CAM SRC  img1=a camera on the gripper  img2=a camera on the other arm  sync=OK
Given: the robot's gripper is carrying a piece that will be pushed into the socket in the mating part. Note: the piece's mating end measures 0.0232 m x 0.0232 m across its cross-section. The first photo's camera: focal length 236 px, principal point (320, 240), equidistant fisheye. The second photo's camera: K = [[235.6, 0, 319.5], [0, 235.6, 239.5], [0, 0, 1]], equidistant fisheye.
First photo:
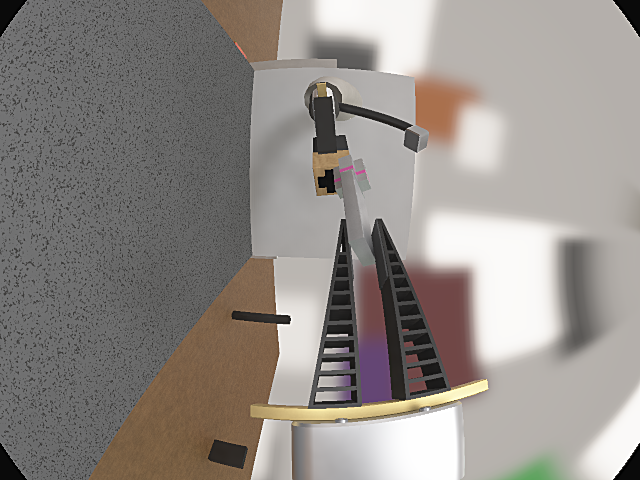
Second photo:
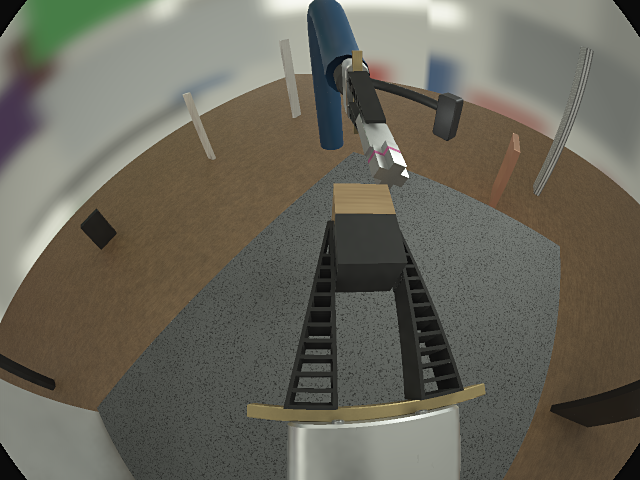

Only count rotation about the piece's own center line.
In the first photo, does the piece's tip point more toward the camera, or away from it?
Away
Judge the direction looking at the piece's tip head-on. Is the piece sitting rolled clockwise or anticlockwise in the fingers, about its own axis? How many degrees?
Clockwise, 24°
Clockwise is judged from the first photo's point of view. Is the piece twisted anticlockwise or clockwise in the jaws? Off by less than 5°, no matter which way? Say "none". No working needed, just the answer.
Anticlockwise
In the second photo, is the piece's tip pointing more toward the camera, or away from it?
Toward
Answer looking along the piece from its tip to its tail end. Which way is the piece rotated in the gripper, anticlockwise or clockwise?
Clockwise
